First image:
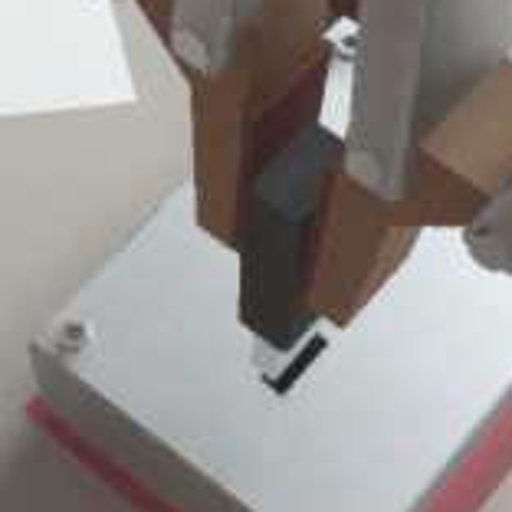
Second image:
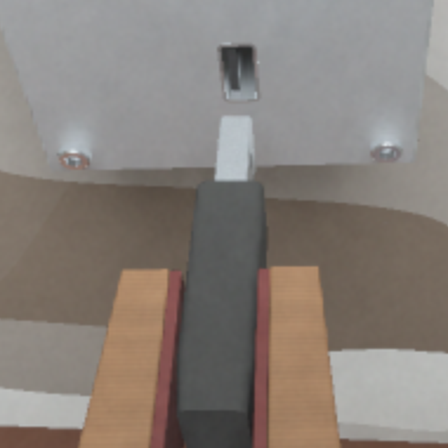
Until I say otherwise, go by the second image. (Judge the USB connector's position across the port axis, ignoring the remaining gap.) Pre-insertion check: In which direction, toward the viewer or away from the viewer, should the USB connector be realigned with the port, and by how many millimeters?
Toward the viewer, 3.4 mm
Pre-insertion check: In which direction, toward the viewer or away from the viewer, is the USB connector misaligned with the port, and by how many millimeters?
Away from the viewer, 3.4 mm
